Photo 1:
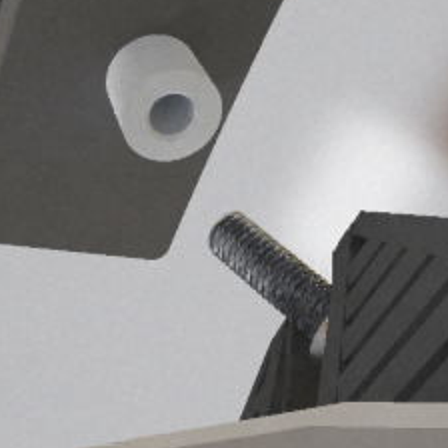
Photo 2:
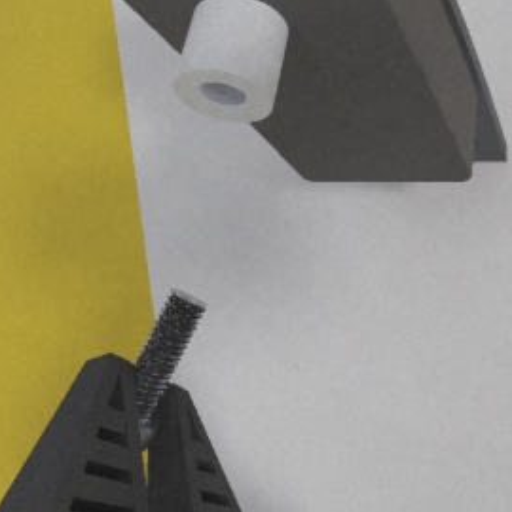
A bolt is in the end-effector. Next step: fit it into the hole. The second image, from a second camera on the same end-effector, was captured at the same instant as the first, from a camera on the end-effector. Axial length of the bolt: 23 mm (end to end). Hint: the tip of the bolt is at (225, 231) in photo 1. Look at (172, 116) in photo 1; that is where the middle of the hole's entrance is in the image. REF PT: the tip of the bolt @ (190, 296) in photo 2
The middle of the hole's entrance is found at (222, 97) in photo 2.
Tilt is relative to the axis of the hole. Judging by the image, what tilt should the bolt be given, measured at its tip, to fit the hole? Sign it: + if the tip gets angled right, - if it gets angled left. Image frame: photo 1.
18°
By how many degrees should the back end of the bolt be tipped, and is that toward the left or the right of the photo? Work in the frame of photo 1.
18°, toward the left.
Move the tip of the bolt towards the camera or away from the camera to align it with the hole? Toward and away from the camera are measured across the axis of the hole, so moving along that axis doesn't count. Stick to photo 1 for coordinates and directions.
away
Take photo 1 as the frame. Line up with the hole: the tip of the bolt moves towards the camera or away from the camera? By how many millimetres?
away, 3 mm
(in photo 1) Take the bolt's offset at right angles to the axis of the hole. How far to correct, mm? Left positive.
-1 mm
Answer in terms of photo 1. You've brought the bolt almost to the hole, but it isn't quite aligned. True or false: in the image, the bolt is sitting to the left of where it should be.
True
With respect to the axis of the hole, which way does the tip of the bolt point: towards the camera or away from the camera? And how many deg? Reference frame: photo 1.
towards, 10 degrees
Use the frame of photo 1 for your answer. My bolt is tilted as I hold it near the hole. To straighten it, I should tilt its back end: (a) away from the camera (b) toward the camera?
b
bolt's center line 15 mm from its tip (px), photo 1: (315, 306)
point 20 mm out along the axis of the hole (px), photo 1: (211, 189)
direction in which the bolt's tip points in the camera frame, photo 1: [-0.70, -0.56, 0.44]
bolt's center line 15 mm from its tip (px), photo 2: (142, 389)
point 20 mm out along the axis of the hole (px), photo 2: (191, 215)
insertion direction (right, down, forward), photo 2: [0.28, -0.92, 0.28]
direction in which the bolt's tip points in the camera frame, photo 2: [0.44, -0.90, -0.03]
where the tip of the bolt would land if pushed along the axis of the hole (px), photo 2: (240, 100)
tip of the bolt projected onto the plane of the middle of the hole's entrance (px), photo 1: (160, 105)
